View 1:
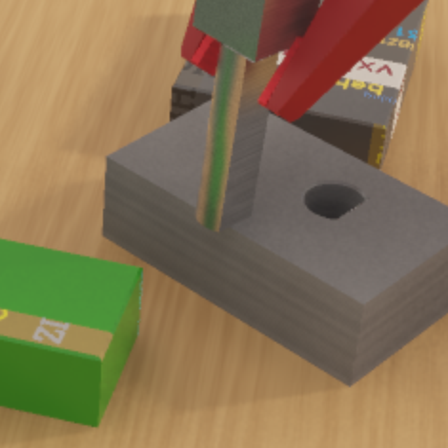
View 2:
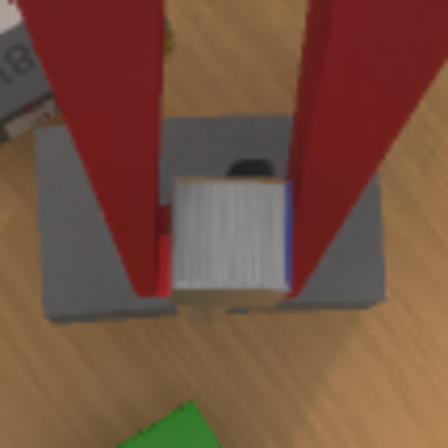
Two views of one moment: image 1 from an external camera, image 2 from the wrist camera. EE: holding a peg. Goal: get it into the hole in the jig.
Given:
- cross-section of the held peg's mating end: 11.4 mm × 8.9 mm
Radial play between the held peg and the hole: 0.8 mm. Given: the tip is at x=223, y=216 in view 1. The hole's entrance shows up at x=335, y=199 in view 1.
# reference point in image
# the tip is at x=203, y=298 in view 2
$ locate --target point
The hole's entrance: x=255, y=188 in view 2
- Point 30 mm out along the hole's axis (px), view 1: x=354, y=73
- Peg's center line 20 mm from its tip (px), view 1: x=237, y=132
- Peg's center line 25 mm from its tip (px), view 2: x=213, y=275
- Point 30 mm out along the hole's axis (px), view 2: x=273, y=150
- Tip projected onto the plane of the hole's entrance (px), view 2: x=203, y=298
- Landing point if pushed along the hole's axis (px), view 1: x=223, y=218
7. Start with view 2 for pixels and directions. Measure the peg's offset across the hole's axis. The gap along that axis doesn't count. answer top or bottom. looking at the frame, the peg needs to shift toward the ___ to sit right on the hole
top
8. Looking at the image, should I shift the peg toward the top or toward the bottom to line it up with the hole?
Shift it toward the top of the image.
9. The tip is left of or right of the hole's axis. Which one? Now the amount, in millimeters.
10 mm left
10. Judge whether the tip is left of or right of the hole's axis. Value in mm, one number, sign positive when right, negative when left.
-10
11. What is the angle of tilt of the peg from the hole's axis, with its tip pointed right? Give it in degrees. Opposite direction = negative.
-1.2
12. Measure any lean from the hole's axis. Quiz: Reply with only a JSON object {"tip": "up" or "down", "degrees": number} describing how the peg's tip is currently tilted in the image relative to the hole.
{"tip": "down", "degrees": 2.8}
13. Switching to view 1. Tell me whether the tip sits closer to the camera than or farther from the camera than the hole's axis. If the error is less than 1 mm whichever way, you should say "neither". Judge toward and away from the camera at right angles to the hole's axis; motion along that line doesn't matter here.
Closer
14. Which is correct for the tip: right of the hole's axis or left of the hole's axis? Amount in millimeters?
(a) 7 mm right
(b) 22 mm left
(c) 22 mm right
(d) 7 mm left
b
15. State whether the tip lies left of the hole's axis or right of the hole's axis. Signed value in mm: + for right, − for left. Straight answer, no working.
-22
